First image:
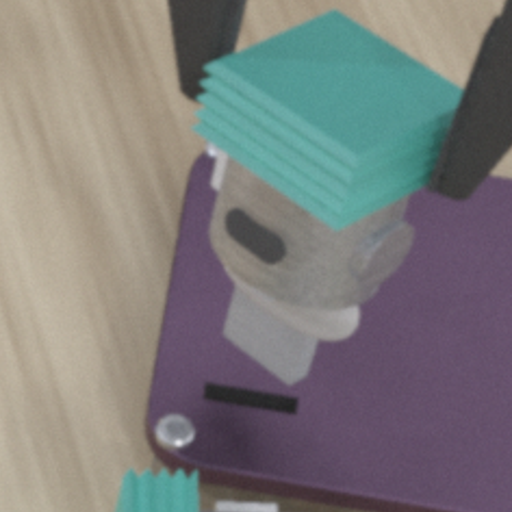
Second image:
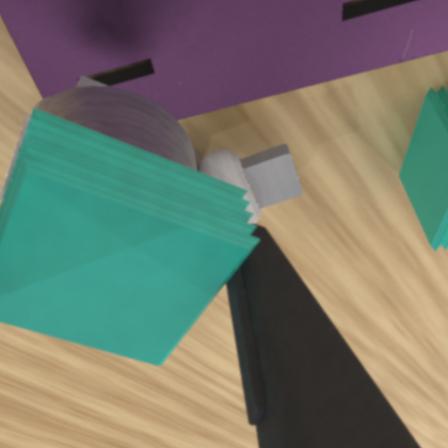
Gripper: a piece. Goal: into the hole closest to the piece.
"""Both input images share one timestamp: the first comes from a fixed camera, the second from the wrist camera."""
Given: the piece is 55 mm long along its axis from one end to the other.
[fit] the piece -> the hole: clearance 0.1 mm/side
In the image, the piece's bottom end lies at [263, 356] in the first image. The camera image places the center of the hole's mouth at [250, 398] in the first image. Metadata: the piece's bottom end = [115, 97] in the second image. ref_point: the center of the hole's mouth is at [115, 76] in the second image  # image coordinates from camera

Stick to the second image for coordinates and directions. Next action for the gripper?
Swing the piece's rear end 2 deg right and 11 deg away from the camera, pivoting on its tip. Twist it 40 deg counterclockwise, as seen from its rear end. Shift the piece 1.7 mm away from the camera. Then guide it straight in.

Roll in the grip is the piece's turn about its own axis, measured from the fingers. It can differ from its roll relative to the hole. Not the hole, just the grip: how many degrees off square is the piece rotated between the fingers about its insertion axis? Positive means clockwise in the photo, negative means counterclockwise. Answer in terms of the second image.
23°

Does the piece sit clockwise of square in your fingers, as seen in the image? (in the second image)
Yes
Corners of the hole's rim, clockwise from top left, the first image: [205, 381], [299, 397], [296, 415], [202, 399]
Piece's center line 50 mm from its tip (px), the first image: [337, 108]
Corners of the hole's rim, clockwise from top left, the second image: [76, 79], [150, 58], [155, 73], [83, 93]
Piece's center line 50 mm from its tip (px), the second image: [104, 259]
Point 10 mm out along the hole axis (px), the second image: [116, 104]
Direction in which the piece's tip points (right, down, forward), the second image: [0.01, -0.68, 0.73]
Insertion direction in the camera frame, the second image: [-0.03, -0.80, 0.59]
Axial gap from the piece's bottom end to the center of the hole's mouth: 9.9 mm
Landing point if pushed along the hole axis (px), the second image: [114, 69]
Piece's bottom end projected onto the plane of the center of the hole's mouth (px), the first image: [252, 391]
